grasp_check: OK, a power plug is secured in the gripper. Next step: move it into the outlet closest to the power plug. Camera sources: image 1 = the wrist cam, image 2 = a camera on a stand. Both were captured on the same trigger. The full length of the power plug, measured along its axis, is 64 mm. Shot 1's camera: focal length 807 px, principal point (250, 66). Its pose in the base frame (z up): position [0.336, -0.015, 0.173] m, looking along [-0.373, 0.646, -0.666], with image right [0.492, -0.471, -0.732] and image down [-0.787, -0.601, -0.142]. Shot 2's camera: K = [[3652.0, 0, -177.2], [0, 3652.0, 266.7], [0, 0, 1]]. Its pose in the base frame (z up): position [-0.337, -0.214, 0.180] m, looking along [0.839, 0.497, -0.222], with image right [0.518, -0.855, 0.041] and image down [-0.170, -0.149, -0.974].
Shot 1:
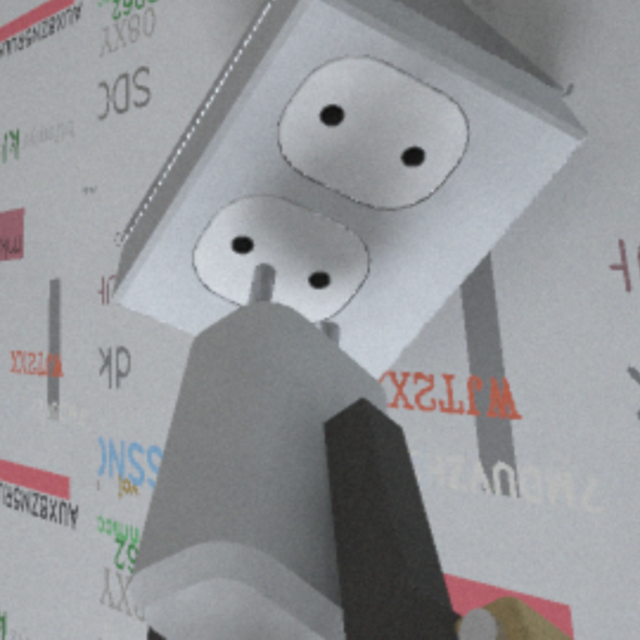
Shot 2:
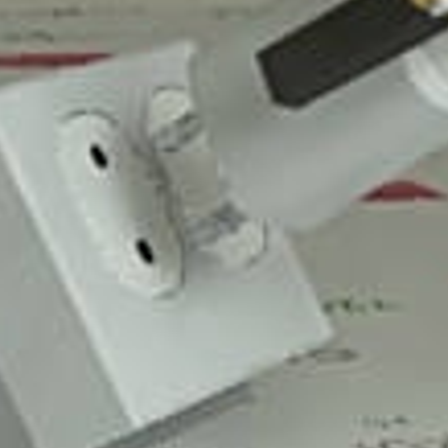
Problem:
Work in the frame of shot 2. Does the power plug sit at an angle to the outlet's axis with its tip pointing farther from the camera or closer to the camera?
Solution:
Farther

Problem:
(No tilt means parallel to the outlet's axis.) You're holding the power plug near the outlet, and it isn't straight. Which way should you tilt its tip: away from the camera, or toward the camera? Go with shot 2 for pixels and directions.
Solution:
toward

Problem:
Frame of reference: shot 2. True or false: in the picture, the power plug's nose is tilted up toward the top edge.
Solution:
False

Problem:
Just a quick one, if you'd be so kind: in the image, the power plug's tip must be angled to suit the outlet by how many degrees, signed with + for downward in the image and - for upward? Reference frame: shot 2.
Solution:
-6°

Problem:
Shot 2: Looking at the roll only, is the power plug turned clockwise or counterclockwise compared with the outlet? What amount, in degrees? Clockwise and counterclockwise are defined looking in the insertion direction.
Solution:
16° clockwise

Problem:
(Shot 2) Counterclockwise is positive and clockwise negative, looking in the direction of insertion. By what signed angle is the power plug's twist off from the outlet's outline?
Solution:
-16°
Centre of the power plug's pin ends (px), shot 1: (297, 298)
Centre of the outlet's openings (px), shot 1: (281, 262)
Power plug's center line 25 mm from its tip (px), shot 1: (285, 402)
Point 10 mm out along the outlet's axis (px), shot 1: (283, 295)
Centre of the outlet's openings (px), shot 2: (121, 204)
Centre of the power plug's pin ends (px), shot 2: (177, 193)
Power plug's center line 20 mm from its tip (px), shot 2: (256, 139)
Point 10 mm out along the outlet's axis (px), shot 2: (165, 181)
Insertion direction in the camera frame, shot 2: [-0.74, 0.40, 0.54]
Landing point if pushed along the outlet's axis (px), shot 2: (131, 217)
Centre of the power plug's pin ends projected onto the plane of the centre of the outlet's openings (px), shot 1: (295, 264)

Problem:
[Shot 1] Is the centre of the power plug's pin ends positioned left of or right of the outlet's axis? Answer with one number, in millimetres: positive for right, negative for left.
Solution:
3

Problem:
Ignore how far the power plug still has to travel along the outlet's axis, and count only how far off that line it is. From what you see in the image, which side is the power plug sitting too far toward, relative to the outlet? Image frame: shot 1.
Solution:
The right
